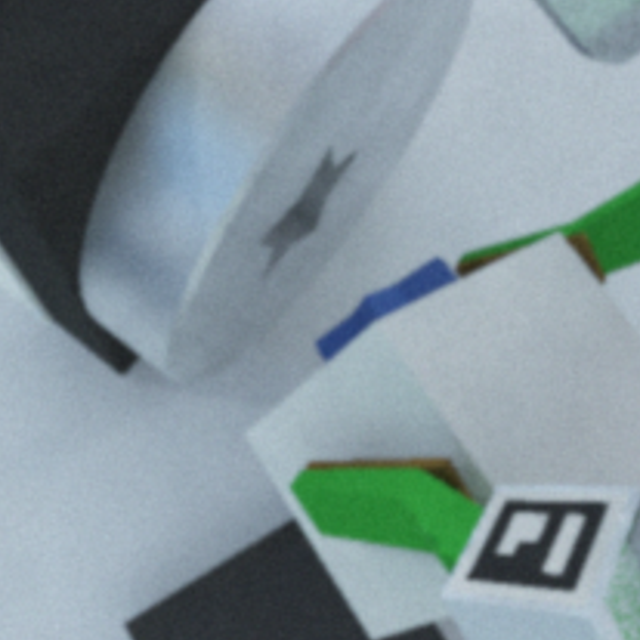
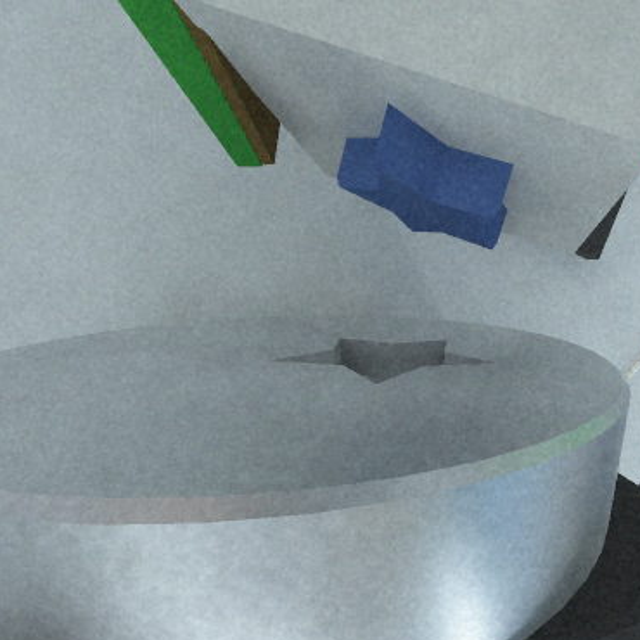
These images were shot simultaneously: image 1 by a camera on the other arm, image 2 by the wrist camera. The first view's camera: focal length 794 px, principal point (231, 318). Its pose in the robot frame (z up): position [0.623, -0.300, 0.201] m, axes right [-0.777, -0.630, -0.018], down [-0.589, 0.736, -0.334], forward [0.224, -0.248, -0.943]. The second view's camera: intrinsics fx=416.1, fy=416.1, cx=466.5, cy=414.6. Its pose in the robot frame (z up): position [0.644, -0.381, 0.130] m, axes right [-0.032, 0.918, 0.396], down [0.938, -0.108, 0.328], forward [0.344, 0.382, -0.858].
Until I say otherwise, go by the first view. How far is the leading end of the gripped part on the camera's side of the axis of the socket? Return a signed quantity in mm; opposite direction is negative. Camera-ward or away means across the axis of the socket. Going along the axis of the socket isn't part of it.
2.7

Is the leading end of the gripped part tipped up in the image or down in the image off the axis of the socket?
up

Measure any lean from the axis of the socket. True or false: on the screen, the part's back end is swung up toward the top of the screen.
False

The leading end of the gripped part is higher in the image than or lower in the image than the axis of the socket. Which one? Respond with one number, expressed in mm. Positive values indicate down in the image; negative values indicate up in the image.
5.9

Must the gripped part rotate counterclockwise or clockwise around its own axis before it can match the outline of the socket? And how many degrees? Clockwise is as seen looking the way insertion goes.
28° counterclockwise

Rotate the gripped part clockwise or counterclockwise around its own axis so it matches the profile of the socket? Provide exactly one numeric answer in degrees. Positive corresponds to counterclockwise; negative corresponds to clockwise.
28

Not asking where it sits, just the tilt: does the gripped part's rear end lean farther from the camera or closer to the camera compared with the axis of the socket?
closer

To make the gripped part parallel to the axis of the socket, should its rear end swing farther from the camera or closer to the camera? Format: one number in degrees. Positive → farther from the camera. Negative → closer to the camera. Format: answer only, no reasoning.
4
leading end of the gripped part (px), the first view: (378, 301)
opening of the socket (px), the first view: (305, 211)
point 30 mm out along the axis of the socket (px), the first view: (430, 299)
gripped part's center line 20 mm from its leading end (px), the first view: (440, 388)
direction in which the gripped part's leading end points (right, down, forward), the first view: [-0.53, -0.82, 0.23]
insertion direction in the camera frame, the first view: [-0.78, -0.59, 0.22]
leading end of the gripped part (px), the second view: (423, 214)
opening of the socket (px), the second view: (388, 354)
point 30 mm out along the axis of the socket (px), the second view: (381, 155)
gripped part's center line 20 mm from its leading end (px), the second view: (461, 83)
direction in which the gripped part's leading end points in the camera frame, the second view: [-0.30, 0.94, 0.14]
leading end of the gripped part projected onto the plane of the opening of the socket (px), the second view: (424, 352)
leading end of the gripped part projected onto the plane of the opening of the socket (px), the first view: (285, 234)

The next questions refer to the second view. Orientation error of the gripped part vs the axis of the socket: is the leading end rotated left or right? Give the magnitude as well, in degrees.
17° left

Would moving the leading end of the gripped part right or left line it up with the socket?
left

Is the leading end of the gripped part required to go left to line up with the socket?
yes
